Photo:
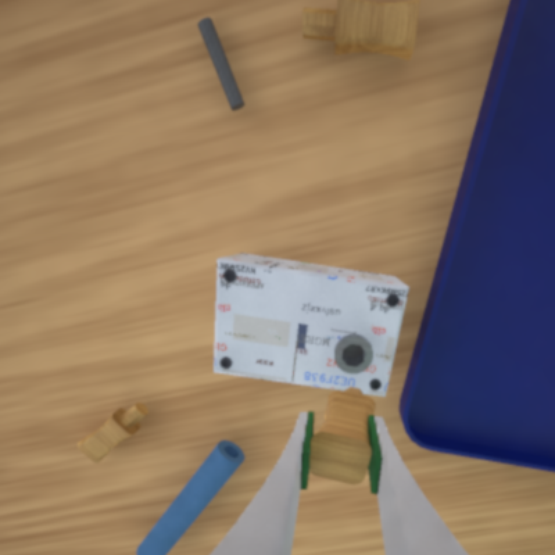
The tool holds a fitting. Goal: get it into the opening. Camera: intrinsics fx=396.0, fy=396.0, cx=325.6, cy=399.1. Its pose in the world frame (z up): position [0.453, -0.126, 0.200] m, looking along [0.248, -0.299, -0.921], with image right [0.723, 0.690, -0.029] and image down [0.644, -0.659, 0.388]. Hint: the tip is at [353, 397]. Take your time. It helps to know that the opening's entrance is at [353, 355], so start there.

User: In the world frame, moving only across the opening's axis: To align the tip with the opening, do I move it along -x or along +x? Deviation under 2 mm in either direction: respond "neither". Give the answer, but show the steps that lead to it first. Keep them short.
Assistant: Move right ≈ 1.8 mm, along [0.63, 0.78, 0.00]
Move farther from the camera ≈ -7.7 mm, along [0.78, -0.63, 0.00]
x: 1.8 × 0.63 + -7.7 × 0.78 = -4.9 mm
Answer: -x

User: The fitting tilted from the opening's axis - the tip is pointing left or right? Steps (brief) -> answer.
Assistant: Tip at [353, 397]
30 mm back along its center line: [343, 436]
If it were straight, that would be at [356, 438]
The difference has a component of 12.8 px left
At about 3.58 px/mm, that's 12.8 / 3.58 = 3.6 mm
Its rear end leans asin(3.6 / 30) = 7° that way, so its tip points right
Answer: right

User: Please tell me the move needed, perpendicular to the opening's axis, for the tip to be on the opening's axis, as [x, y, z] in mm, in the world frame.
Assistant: [-4.8, 6.3, 0.0]

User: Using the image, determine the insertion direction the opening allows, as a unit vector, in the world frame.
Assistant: [0.00, 0.00, -1.00]

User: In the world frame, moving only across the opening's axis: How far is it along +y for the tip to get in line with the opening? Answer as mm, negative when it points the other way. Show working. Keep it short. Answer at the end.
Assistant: Move right ≈ 1.8 mm, along [0.63, 0.78, 0.00]
Move farther from the camera ≈ -7.7 mm, along [0.78, -0.63, 0.00]
y: 1.8 × 0.78 + -7.7 × -0.63 = 6.3 mm
Answer: 6.3

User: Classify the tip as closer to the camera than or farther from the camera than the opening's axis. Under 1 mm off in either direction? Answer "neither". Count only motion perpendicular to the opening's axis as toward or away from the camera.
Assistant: farther
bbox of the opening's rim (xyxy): [341, 344, 365, 366]
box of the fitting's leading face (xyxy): [342, 387, 364, 407]
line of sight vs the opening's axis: 17 degrees
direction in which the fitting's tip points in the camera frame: [0.15, -0.37, 0.92]
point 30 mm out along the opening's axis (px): [356, 381]
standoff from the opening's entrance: 24.6 mm
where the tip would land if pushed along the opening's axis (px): [351, 374]
